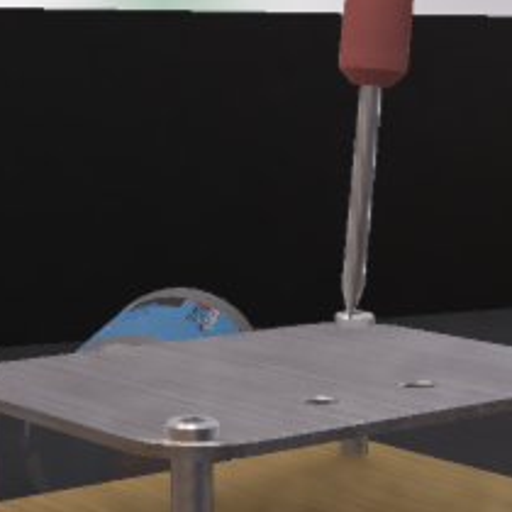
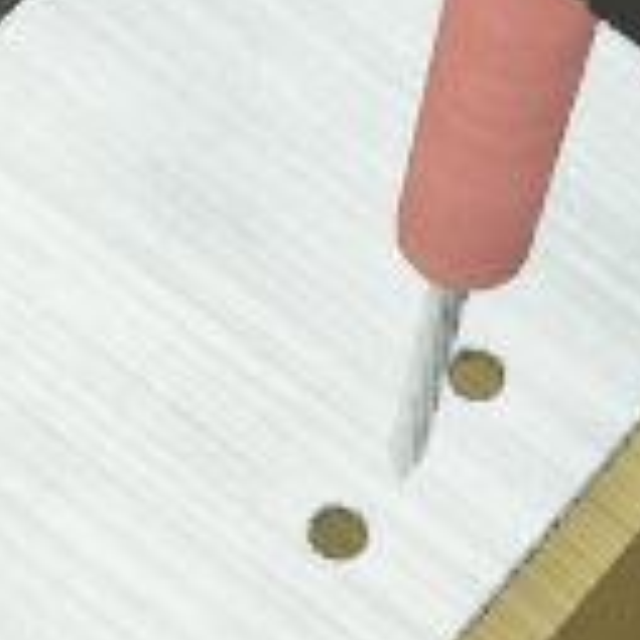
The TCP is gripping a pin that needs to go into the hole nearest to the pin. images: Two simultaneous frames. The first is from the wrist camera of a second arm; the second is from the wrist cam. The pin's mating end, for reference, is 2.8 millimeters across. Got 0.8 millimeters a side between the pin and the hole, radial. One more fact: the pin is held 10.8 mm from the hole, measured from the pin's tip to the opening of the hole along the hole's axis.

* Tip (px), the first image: [349, 318]
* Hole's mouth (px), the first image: [319, 400]
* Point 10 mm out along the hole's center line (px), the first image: [320, 323]
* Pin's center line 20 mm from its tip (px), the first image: [364, 162]
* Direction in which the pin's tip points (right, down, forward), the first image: [-0.09, 1.00, 0.00]
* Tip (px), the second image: [398, 480]
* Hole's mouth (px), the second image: [338, 531]
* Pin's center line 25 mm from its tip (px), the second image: [447, 292]
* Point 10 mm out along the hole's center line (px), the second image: [343, 474]
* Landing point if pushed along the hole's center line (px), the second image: [390, 541]
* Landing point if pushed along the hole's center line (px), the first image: [349, 403]
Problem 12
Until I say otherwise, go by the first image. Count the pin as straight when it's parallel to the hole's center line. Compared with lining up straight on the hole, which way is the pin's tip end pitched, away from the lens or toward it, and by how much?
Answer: Toward the lens, 3°
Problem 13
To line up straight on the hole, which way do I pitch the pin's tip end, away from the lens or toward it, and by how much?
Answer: Away from the lens, 3°
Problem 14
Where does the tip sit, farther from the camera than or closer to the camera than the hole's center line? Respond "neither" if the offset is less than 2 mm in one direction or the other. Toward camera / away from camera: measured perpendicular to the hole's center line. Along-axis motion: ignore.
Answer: neither
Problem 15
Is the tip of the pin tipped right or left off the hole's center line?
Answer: Left
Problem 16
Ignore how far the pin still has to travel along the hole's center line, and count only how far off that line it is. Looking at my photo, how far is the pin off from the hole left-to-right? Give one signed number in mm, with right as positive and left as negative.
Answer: +4 mm
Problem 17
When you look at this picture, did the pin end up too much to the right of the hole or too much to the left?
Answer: right
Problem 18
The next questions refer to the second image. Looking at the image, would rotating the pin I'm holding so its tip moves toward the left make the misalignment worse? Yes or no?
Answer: Yes
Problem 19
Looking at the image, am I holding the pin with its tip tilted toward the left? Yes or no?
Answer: Yes
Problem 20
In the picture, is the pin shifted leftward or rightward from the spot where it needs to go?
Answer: It's shifted rightward.
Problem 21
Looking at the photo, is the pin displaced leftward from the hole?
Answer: No
